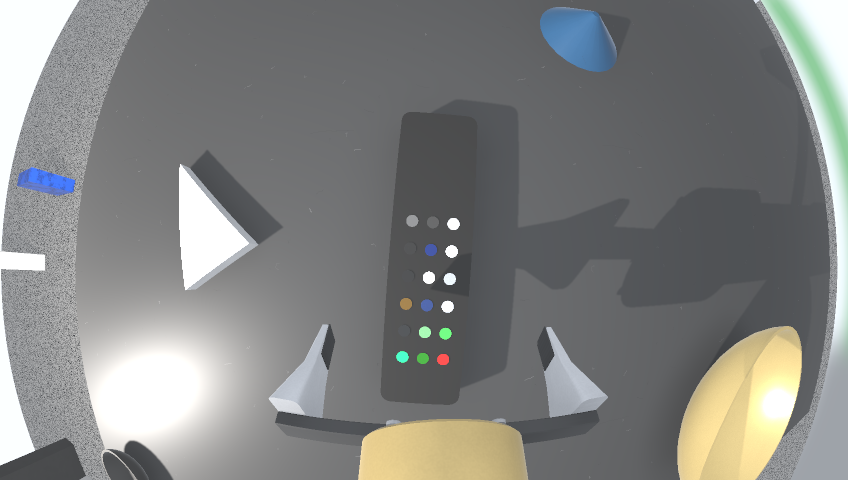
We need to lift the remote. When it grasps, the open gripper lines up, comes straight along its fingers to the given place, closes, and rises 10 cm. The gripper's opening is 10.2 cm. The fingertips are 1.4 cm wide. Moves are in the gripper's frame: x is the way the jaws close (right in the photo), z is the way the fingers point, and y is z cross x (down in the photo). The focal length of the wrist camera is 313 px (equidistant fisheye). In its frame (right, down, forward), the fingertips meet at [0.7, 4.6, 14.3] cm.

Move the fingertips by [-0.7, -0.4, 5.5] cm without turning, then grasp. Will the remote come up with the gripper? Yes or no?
Yes

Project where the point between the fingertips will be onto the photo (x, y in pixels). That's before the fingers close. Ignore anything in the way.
[424, 257]

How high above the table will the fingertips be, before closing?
1.3 cm

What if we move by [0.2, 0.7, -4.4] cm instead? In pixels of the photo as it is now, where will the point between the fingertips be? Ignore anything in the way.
[445, 429]

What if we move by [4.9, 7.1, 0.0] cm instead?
[504, 398]
